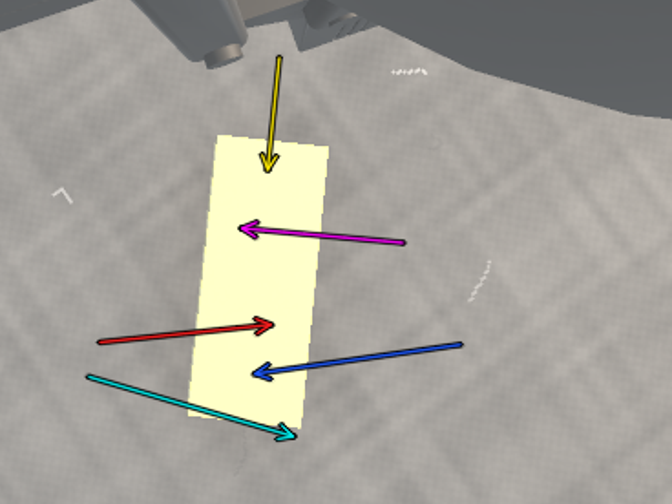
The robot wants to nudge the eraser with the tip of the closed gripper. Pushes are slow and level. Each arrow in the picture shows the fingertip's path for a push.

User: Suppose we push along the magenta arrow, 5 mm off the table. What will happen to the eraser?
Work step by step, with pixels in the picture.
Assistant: The push goes from (403, 242) to (241, 228).
In the picture, it goes mostly left.
The center of mass is at (256, 280).
The push's line passes above the center of mass.
Pushing left, above the center of mass, turns it counterclockwise.
Answer: It slides, and turns counterclockwise by about 40° (seen from above).
